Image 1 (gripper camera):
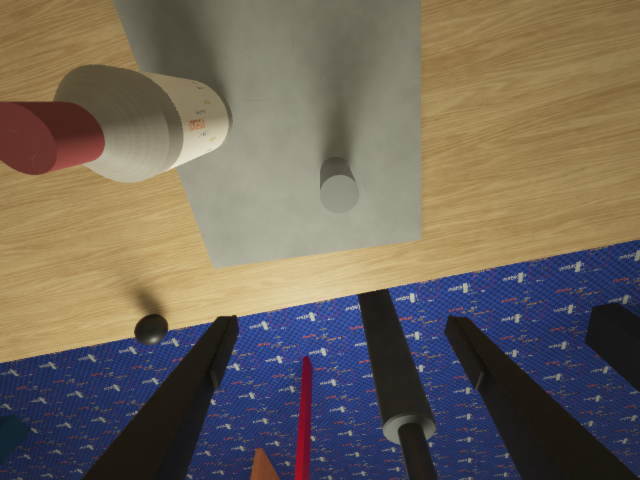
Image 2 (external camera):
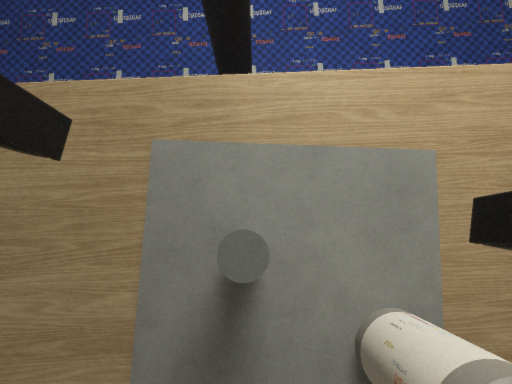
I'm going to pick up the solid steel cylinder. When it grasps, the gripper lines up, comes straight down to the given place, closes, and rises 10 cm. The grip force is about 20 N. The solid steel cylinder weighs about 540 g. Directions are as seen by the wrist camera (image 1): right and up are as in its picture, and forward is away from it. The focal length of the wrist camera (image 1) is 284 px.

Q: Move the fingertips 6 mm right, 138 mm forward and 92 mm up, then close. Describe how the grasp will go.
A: It's held firmly, and lifts cleanly.

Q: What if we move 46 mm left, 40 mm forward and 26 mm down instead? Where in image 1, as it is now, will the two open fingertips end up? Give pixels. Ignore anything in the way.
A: [182, 346] and [342, 347]

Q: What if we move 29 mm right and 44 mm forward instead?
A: [304, 302] and [461, 303]

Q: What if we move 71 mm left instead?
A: [88, 323] and [295, 323]

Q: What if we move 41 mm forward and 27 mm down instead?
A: [257, 346] and [416, 347]

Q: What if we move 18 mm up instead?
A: [238, 285] and [445, 285]

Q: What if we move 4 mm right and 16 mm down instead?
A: [246, 357] and [454, 357]

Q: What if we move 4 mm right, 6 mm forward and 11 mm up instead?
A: [249, 298] and [448, 298]
